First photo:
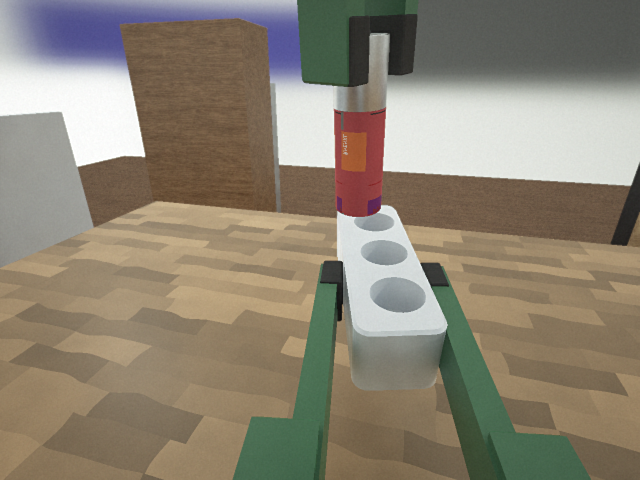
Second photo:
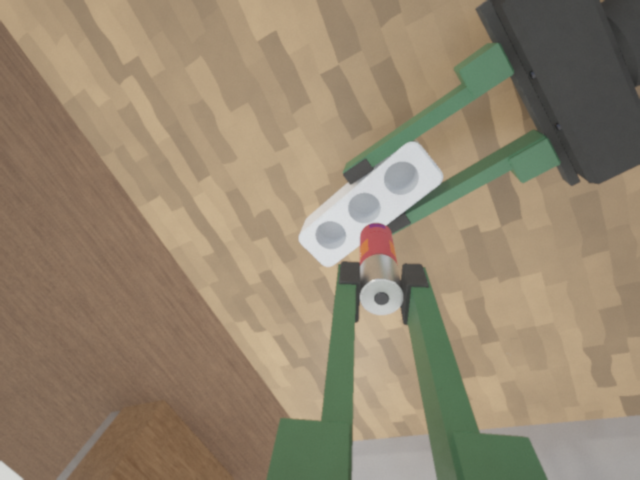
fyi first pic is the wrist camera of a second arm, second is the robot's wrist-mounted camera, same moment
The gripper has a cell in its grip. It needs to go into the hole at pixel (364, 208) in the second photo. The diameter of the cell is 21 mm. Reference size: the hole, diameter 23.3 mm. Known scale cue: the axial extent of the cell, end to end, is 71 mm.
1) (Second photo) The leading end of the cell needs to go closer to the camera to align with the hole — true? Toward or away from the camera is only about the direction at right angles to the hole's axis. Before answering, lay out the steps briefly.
The second photo: leading end at (375, 236), hole at (364, 208)
The first photo: leading end at (358, 207), hole at (383, 251)
Let g be the gap along the axis, d the offset away from the second photo's camera, and s the offset to the right in the second photo
s ≈ 7.5 mm
In the second photo it looks 18.6 mm out along the axis: 0.35 g + 0.94 d - 0.04 s = 18.6
In the first photo it looks 19.8 mm out along the axis: 0.85 g + 0.24 d - 0.48 s = 19.8
Solving: g = 24.4 mm, d = 11.0 mm
Answer: yes

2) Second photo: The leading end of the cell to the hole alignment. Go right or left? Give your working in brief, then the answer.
Leading end at (375, 236), hole at (364, 208)
Gap along the axis ≈ 24.5 mm
Pushed straight in, it lands at (375, 222)
Its miss has a component of 10.5 px right
Scale that way ≈ 1.41 px/mm
Offset = 10.5 / 1.41 = 7.4 mm
Answer: left

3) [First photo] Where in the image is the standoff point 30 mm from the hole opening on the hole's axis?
(388, 196)

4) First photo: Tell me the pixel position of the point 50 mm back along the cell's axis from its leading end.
(360, 92)

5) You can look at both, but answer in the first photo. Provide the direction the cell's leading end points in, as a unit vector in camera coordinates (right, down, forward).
[0.04, 0.85, 0.52]

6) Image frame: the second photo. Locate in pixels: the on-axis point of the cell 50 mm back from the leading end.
(379, 276)

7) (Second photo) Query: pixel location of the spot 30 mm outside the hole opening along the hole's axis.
(363, 224)

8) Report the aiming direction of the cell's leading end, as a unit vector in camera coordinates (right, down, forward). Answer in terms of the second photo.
[0.10, -0.43, 0.90]

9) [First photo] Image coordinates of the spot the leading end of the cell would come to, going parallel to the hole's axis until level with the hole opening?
(356, 251)

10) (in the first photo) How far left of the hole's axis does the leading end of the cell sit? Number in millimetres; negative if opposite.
13.4

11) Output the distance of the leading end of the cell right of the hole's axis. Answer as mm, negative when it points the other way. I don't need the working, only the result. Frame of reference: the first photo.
-13.4
